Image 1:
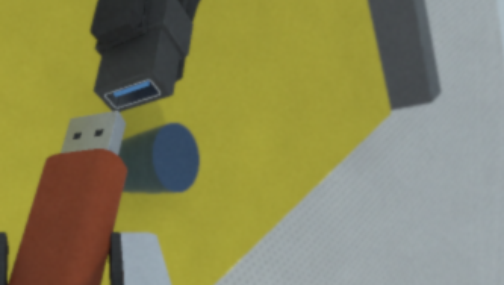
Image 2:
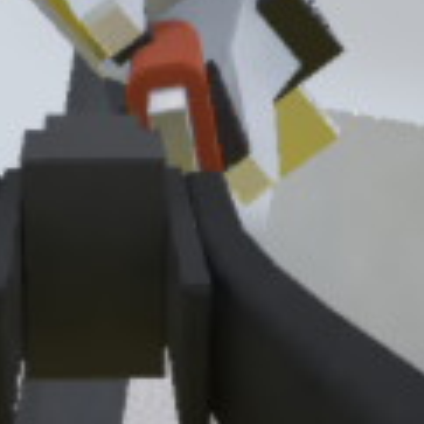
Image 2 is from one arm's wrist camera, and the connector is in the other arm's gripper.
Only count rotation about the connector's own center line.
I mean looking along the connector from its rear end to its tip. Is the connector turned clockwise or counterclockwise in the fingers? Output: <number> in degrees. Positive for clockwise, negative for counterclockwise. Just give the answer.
-29
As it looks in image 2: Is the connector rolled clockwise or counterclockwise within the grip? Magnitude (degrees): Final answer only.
29° clockwise
